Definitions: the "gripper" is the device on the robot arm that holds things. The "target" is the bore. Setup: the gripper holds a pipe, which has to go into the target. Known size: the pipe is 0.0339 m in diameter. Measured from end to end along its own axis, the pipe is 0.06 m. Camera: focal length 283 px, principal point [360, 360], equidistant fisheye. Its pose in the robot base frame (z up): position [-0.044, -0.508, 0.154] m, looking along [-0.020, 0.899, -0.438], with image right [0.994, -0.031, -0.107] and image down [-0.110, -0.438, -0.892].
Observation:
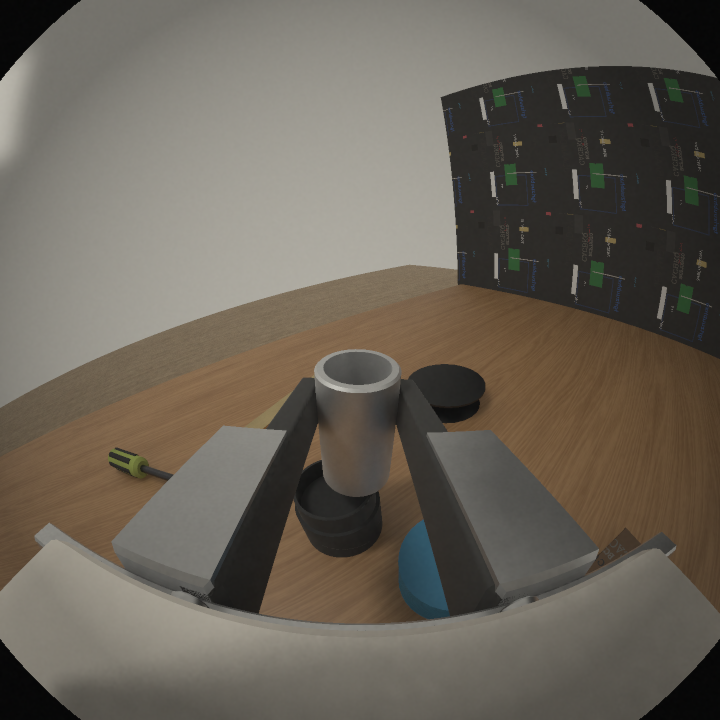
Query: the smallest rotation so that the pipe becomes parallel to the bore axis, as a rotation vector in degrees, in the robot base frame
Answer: [-1, -7, 0]

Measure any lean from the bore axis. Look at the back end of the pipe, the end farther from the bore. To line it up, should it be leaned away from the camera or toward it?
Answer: Away

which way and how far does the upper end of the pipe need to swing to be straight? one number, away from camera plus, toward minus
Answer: +2°

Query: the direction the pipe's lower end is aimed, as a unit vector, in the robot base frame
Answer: [-0.12, 0.02, -0.99]

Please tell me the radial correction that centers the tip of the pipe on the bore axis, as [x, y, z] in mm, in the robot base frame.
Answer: [-13.0, -5.2, 0.0]

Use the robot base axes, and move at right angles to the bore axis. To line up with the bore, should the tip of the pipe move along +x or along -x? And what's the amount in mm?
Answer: 13 mm -x

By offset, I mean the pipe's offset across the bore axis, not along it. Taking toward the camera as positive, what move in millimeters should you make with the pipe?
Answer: 3 mm

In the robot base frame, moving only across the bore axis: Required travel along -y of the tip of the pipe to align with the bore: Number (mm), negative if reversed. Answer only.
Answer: 5

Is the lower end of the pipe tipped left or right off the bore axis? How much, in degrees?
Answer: 7 deg left

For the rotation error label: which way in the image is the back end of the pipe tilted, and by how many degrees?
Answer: Right, 7°
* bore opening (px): [332, 485]
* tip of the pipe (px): [356, 470]
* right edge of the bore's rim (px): [369, 477]
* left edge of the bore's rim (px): [295, 492]
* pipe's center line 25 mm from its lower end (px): [356, 434]
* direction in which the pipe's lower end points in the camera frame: [-0.02, 0.89, 0.45]
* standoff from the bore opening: 5 mm
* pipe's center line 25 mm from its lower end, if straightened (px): [349, 434]
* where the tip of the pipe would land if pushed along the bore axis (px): [357, 476]
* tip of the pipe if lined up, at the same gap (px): [330, 479]
